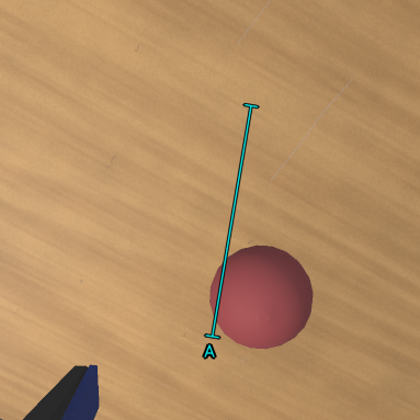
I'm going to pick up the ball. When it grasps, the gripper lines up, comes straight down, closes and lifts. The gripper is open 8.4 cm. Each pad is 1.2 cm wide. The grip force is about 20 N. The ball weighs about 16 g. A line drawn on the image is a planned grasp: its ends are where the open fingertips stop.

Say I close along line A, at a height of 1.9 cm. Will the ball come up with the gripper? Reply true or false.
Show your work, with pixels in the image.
Open fingertips: [212, 336] and [251, 105]
Way in: clear.
The fingers overlap it by 1.6 cm from their tips.
They only catch its edge, so the first finger pushes it aside.
Answer: false
